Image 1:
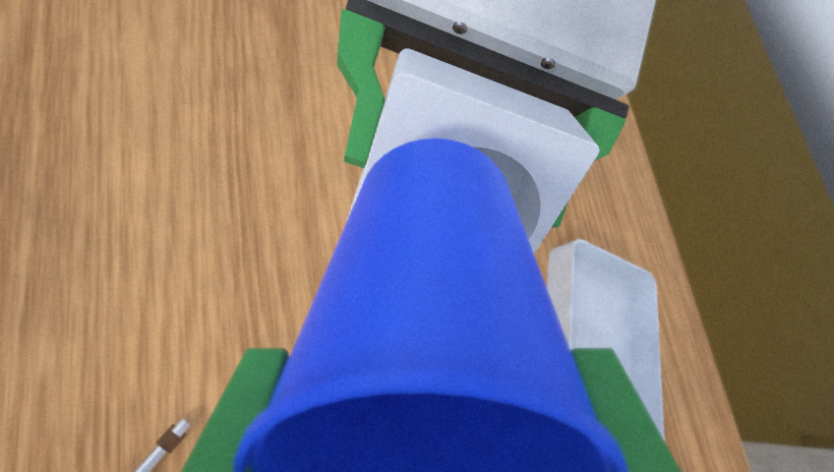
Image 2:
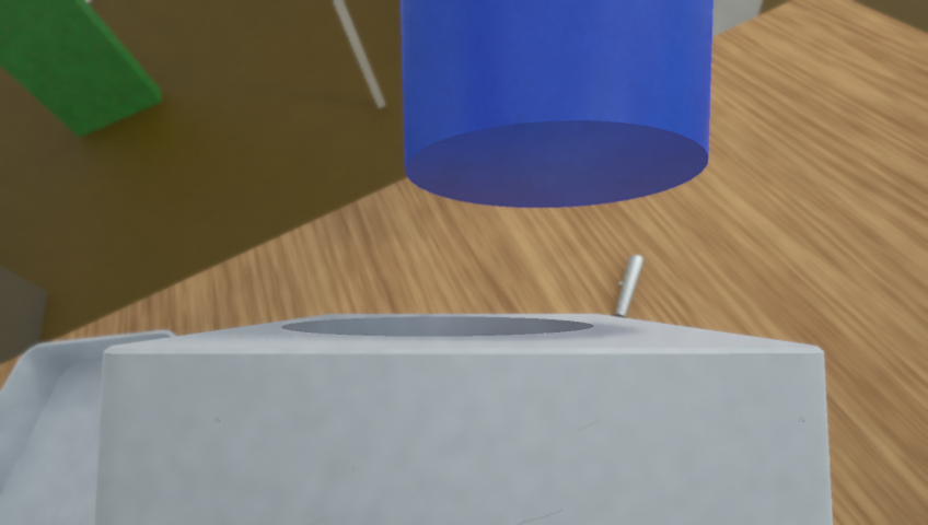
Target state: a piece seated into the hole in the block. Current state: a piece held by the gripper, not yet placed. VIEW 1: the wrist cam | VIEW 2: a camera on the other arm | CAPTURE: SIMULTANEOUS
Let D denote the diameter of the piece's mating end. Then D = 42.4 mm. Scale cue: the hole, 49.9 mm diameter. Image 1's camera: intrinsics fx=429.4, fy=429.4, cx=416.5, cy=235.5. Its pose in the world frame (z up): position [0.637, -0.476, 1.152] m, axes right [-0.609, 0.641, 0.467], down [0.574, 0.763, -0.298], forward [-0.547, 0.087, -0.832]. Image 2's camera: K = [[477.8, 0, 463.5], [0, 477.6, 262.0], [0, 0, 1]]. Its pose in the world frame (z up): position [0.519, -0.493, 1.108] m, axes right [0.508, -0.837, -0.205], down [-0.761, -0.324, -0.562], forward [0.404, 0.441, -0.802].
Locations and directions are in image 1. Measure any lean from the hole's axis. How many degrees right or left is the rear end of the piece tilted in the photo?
2° left.
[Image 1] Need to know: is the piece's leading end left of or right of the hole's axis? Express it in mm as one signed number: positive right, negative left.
-10
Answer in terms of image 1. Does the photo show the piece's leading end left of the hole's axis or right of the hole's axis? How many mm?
left, 10 mm
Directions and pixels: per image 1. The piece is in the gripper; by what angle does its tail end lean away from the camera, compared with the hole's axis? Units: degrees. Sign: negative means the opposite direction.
+1
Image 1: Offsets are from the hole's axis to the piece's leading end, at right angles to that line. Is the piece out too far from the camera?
No
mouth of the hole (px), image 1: [467, 214]
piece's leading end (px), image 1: [434, 208]
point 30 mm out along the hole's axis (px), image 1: [475, 270]
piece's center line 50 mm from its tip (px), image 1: [431, 352]
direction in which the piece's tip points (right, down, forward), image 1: [0.04, -0.59, 0.80]
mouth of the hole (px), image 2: [440, 323]
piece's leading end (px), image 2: [548, 177]
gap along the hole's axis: 22 mm
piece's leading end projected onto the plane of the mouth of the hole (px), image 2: [550, 327]
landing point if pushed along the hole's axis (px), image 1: [433, 173]
